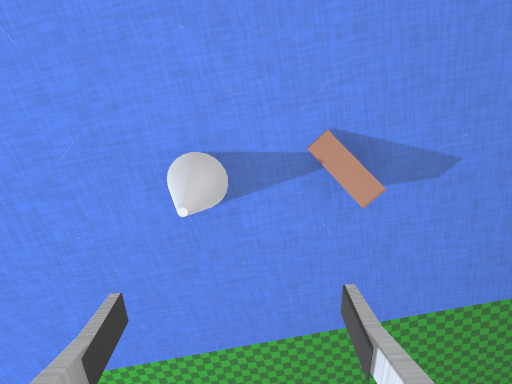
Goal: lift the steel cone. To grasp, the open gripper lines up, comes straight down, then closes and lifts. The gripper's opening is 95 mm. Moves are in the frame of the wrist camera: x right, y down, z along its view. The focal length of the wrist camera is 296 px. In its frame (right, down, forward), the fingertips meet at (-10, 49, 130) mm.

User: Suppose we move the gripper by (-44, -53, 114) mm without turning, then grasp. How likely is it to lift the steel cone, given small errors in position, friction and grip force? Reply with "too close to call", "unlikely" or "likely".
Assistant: too close to call
